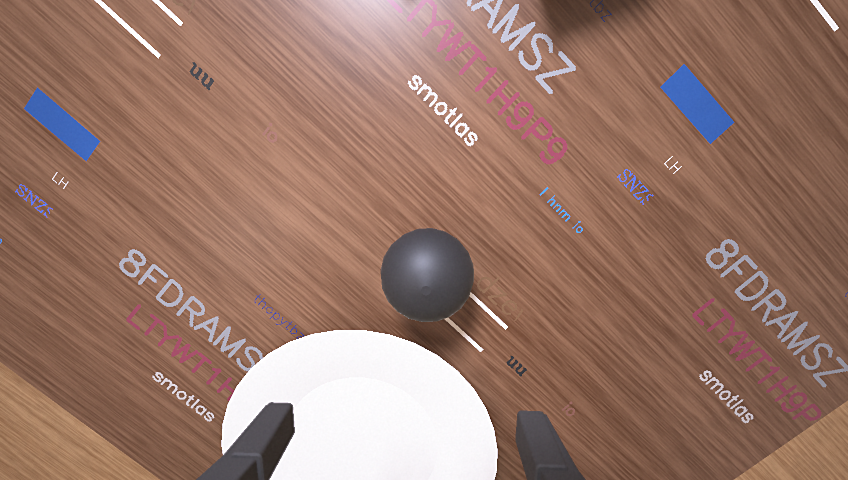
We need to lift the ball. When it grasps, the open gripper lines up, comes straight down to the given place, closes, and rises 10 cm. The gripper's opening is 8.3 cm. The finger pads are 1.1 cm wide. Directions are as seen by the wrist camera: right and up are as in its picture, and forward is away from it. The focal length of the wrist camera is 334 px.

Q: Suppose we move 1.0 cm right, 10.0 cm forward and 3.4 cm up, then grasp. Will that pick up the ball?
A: No.
